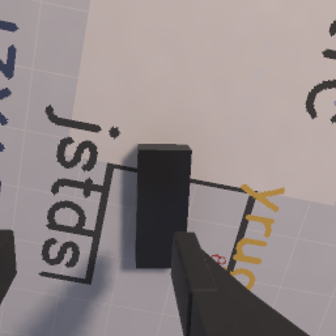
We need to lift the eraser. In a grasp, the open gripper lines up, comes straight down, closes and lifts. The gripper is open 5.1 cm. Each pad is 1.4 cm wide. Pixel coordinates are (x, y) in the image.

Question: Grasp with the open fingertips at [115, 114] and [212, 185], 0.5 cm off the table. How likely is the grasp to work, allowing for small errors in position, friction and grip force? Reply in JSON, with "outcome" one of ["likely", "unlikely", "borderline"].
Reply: {"outcome": "borderline"}
